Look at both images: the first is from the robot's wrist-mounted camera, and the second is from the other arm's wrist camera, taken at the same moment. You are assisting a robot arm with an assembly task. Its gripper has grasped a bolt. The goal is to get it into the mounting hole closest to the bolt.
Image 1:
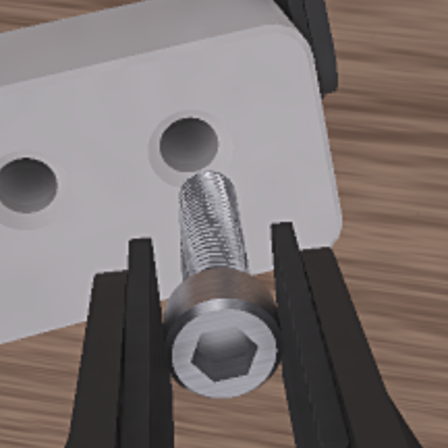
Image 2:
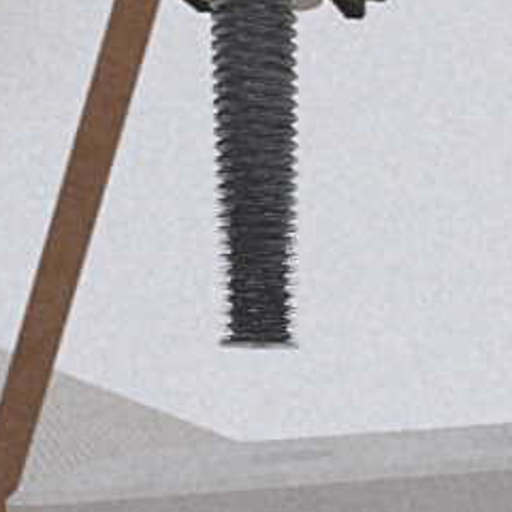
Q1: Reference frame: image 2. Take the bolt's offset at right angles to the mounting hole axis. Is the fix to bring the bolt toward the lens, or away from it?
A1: Toward the lens, 3 mm.
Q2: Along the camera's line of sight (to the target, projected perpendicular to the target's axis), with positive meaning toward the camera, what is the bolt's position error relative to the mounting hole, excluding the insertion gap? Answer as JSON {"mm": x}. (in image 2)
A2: {"mm": -3}
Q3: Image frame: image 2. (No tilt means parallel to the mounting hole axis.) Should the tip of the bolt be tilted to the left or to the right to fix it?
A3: The tip should be tilted to the right.
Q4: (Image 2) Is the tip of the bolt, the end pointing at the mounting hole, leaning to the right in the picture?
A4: No
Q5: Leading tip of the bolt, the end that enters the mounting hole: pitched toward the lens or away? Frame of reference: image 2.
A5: Away
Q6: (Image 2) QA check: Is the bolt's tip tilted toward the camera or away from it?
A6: The tip is tilted 1.8° away from the camera.
